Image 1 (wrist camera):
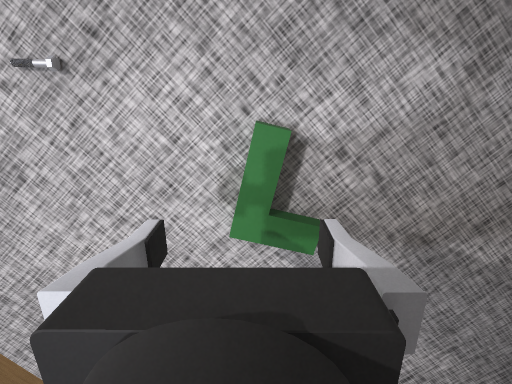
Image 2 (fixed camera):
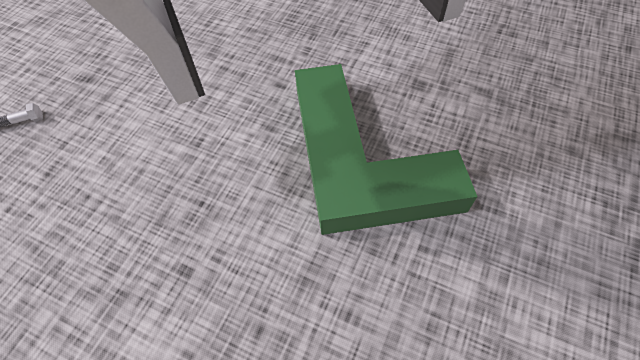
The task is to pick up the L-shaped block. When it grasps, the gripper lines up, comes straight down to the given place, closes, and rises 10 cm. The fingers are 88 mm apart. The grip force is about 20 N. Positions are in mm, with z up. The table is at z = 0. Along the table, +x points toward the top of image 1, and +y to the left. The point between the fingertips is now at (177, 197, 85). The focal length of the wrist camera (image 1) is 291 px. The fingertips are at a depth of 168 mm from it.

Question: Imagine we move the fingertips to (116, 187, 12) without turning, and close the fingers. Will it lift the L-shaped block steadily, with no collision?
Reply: No
